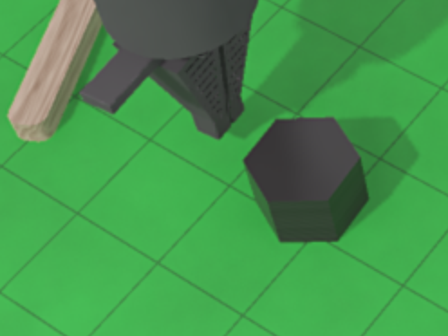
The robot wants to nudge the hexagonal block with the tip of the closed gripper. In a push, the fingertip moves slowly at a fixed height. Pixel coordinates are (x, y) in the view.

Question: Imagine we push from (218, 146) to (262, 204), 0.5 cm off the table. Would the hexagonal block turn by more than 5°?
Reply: Yes

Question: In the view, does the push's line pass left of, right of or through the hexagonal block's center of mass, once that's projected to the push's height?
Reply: Left of it

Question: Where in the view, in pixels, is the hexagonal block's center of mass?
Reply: (307, 180)

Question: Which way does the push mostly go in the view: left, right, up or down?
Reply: down
